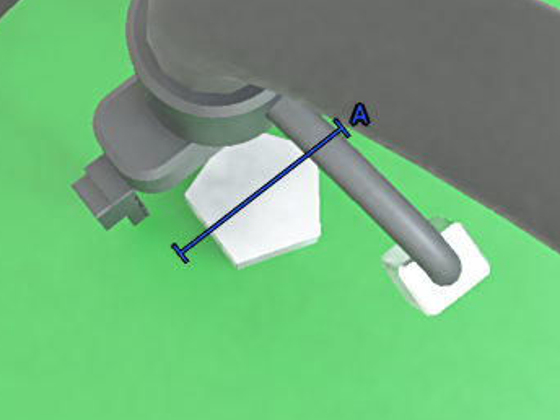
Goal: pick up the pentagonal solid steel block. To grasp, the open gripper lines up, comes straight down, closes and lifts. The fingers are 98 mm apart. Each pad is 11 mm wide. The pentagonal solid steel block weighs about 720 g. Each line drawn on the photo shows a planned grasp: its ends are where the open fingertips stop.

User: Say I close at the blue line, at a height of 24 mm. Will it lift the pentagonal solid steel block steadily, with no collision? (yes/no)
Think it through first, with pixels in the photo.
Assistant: Open fingertips: (180, 253) and (341, 128)
Way in: clear.
The fingers overlap it by 8 mm from their tips.
Width at the pads: 62 mm
Once gripped, the pads press on it head-on.
Weight: about 720 g
Center of mass: (258, 197), 4 mm horizontally from the middle of where it's gripped
The pads can hold that.
Answer: yes
